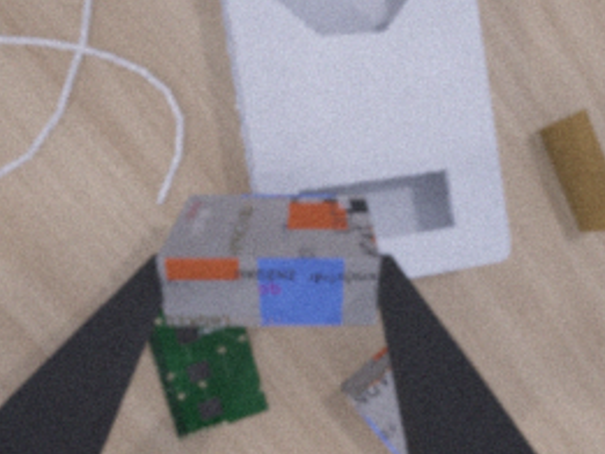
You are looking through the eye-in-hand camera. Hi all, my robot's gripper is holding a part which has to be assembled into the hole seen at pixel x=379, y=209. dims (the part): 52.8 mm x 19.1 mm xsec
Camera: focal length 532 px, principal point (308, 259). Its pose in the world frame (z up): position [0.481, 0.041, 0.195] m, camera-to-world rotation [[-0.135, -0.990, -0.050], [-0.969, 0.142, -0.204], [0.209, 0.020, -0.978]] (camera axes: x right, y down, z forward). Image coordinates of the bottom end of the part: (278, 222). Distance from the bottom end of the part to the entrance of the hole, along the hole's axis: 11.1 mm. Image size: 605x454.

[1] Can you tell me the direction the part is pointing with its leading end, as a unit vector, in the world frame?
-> [0.43, -0.25, -0.87]
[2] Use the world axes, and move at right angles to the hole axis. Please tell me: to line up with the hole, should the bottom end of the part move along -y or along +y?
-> -y
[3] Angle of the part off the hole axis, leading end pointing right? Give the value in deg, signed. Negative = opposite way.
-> 11
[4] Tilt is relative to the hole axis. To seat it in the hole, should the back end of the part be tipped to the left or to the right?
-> right
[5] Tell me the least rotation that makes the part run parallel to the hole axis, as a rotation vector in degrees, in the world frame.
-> [15, 26, 0]
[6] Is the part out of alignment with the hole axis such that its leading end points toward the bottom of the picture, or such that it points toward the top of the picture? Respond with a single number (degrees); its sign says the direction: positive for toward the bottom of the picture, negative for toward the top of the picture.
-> -28
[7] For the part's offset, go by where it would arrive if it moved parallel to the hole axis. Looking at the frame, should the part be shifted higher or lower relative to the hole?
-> Higher
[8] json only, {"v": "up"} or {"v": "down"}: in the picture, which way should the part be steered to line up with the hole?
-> {"v": "up"}
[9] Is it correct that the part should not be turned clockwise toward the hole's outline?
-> Yes
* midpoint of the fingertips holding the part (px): (273, 263)
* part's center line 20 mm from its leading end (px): (274, 252)
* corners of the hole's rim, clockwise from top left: (298, 190), (447, 169), (455, 227), (308, 251)
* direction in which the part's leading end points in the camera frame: [0.00, -0.48, 0.88]
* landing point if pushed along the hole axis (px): (273, 224)
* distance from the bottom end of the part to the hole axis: 3.76 cm
